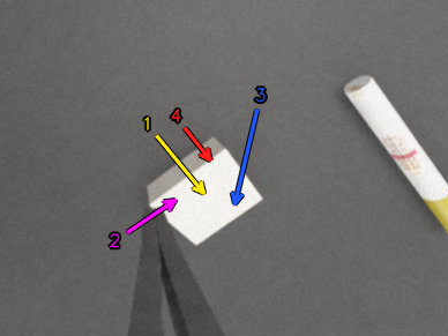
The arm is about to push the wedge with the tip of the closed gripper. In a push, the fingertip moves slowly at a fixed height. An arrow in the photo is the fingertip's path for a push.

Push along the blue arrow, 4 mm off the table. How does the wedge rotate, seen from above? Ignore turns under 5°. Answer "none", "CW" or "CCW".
CW
